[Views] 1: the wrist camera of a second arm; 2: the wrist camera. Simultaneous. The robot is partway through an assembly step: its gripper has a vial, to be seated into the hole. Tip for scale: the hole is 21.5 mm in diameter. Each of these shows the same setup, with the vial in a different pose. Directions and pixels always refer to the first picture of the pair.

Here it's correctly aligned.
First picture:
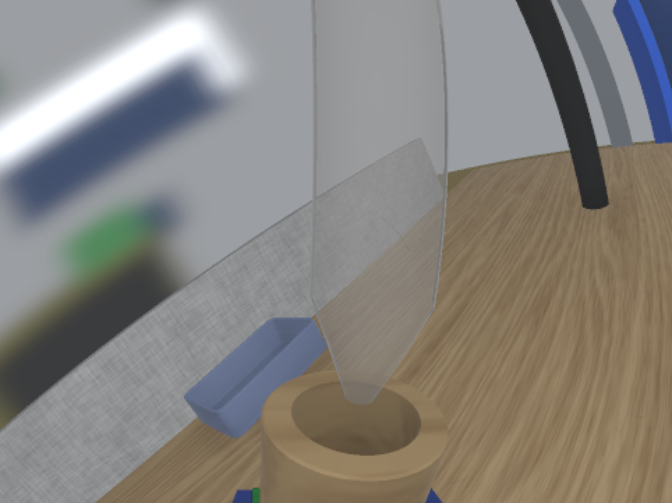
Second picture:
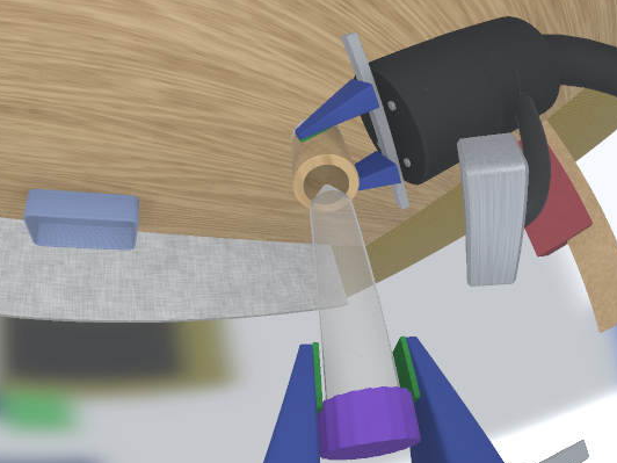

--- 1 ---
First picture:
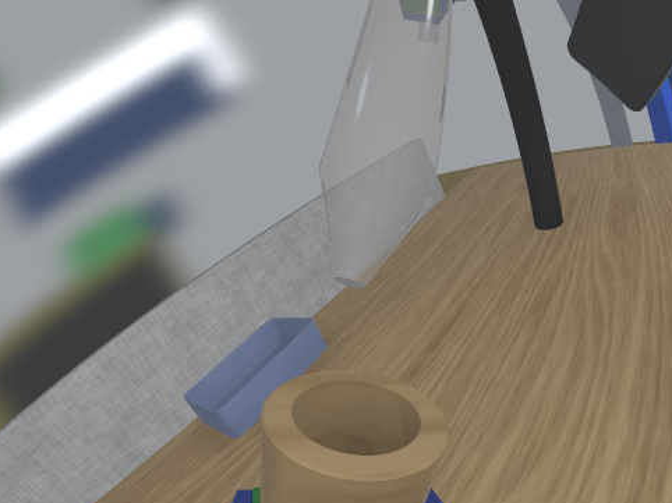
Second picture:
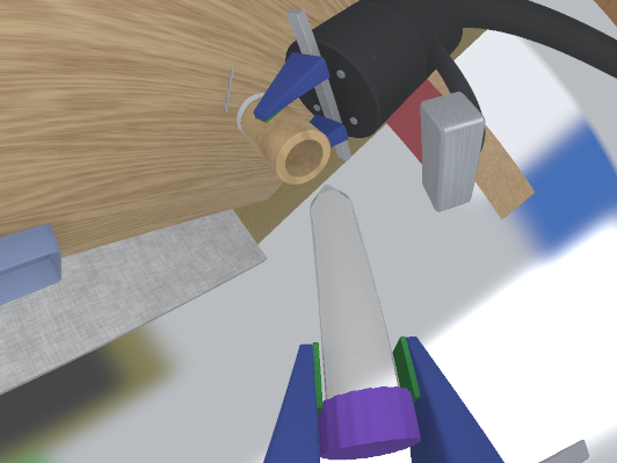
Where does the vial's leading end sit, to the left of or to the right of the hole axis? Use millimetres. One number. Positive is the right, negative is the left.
-4
